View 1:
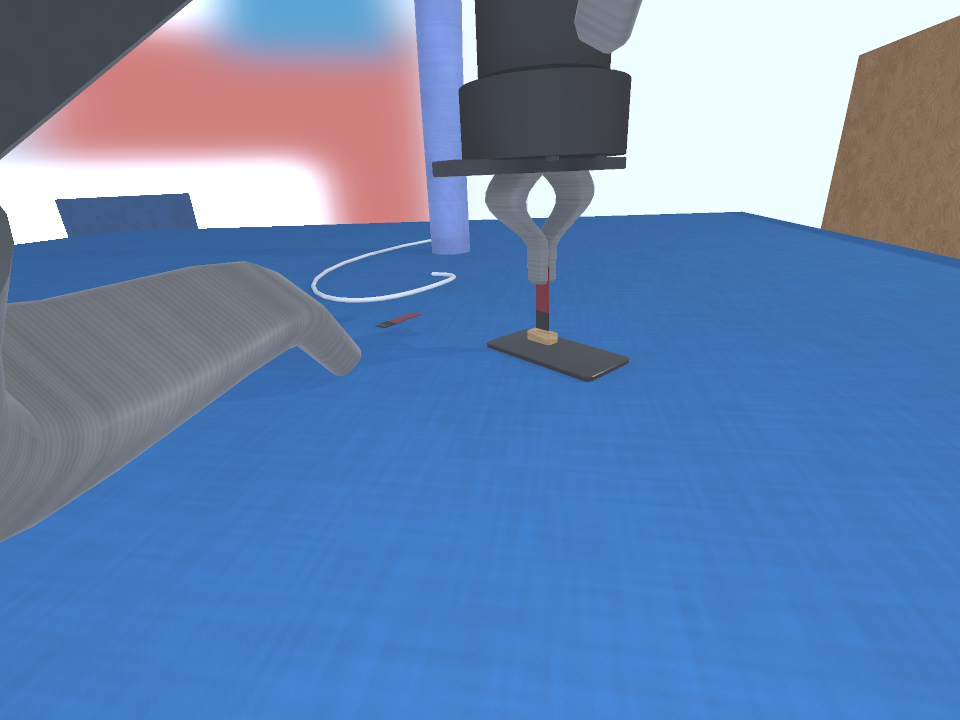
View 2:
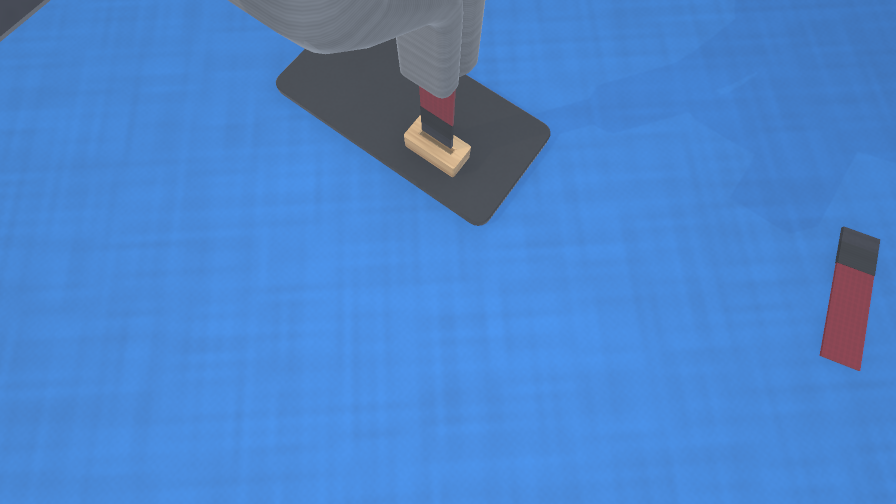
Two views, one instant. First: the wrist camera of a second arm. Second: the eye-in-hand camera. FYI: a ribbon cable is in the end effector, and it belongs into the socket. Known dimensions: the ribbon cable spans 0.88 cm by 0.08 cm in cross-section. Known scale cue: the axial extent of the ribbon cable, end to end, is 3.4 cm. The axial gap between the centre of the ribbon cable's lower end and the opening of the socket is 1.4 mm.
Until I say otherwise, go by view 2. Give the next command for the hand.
It's lined up and straight, so push it straight in.
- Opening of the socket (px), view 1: (542, 331)
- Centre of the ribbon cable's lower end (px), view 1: (542, 329)
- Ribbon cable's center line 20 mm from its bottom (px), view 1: (542, 292)
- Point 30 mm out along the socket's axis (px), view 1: (542, 276)
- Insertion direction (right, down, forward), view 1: [0.04, 0.93, 0.37]
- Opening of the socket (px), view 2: (437, 141)
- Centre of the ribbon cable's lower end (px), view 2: (437, 138)
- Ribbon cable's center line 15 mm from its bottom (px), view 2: (436, 102)
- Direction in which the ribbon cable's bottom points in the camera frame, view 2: [0.00, 0.27, 0.96]
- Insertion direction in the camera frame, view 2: [0.00, 0.27, 0.96]
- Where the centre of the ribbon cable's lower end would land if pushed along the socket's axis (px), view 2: (437, 141)
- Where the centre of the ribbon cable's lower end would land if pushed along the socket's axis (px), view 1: (542, 331)
